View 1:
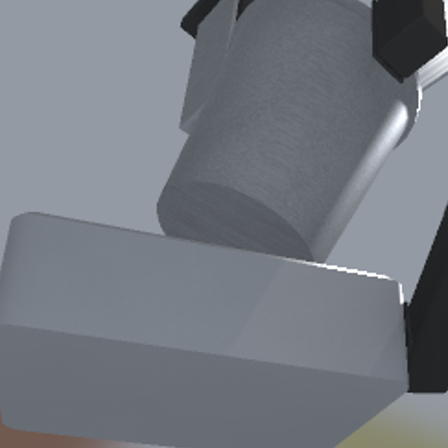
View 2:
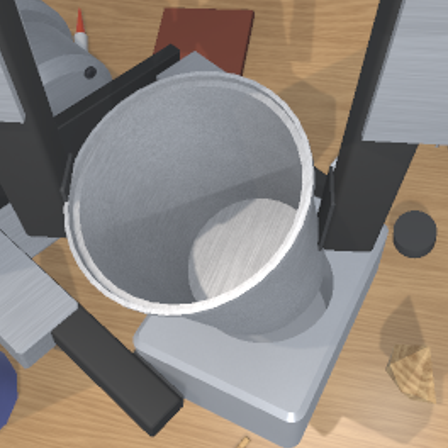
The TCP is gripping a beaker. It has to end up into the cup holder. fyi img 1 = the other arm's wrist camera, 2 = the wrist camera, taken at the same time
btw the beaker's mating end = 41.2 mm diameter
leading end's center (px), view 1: (234, 245)
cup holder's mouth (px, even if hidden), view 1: (201, 306)
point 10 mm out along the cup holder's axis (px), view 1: (204, 268)
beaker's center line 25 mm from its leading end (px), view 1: (275, 168)
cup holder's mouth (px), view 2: (262, 278)
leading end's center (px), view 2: (253, 263)
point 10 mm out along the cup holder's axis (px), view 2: (263, 260)
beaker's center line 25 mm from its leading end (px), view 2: (228, 235)
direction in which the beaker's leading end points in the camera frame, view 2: [0.25, 0.35, 0.90]
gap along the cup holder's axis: 18.1 mm
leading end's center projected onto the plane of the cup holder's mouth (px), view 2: (253, 295)
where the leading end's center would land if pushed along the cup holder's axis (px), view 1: (231, 311)
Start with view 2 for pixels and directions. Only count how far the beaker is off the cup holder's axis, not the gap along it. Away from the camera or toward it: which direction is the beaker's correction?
Away from the camera.
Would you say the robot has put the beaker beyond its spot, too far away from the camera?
No
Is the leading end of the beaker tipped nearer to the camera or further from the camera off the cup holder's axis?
further
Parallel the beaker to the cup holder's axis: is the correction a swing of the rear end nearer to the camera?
no
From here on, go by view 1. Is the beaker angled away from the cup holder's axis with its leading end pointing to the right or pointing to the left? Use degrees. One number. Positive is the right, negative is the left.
-22
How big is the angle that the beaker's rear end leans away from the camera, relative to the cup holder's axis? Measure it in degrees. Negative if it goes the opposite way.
-2
